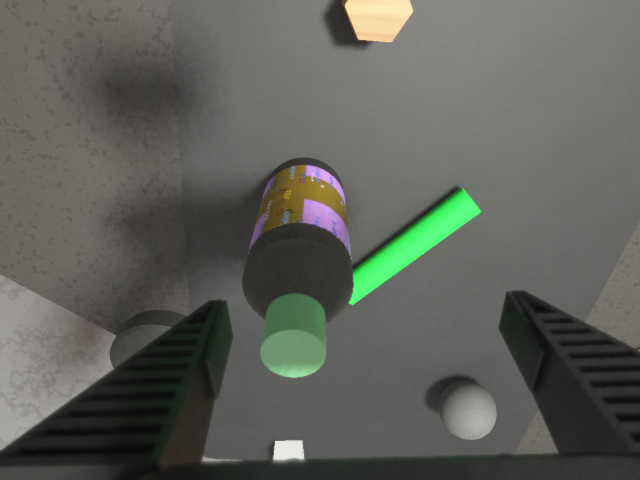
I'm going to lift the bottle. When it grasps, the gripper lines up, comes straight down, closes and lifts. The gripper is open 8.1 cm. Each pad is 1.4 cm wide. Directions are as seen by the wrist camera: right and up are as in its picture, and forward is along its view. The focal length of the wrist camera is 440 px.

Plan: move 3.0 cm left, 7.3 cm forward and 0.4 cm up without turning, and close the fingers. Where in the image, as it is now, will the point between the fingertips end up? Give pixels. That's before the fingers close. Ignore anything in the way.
(285, 279)

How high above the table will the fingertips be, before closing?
13.0 cm

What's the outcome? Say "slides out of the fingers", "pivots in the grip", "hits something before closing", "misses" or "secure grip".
slides out of the fingers
